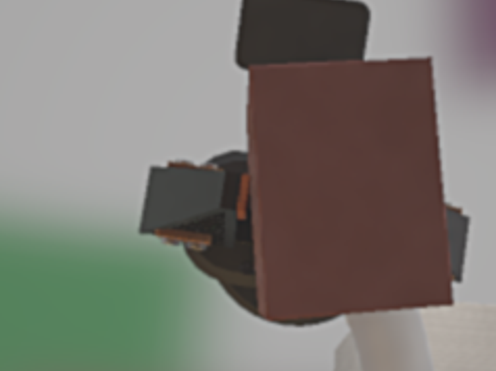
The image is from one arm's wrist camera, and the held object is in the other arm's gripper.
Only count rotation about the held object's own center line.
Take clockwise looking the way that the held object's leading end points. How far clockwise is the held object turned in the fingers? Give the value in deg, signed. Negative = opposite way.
13
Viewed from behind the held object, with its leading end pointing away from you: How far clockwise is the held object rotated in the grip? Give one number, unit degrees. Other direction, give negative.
13
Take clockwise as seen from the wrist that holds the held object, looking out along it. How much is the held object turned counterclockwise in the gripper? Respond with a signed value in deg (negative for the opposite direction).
-13
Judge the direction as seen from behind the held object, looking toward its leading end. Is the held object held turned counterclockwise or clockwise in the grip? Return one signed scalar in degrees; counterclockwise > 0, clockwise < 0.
-13
